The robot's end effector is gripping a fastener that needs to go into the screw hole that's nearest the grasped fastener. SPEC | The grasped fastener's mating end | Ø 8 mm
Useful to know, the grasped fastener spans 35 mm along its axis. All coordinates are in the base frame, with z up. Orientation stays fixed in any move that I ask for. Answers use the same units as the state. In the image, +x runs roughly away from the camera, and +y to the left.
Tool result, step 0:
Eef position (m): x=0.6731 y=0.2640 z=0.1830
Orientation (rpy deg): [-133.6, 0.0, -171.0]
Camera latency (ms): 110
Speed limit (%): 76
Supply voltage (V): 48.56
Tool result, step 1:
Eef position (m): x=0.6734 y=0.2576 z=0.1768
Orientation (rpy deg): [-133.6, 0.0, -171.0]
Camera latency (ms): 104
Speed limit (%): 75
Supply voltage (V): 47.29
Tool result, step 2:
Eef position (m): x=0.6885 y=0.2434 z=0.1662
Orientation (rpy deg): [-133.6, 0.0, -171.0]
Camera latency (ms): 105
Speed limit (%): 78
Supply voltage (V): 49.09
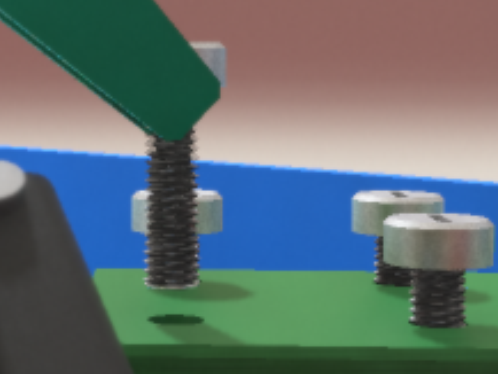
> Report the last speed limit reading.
78%
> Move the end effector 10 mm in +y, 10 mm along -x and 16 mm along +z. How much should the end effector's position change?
x=-0.0100 y=0.0100 z=0.0160
